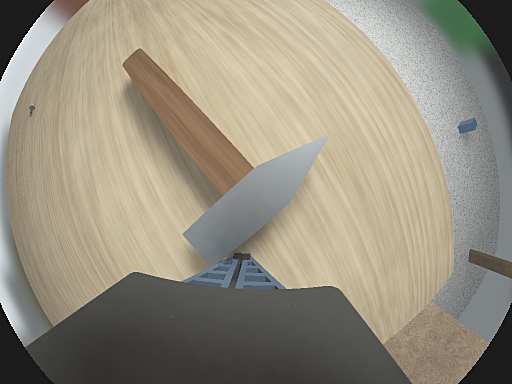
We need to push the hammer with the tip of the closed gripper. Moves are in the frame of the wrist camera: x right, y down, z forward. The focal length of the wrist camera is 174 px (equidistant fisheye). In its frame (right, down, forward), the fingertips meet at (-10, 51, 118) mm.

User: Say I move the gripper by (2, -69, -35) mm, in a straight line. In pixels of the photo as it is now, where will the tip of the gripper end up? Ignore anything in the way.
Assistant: (240, 155)

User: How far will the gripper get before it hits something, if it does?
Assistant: About 1 mm

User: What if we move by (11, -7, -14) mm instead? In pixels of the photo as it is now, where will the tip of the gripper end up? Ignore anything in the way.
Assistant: (257, 261)

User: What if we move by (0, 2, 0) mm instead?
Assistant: (242, 265)
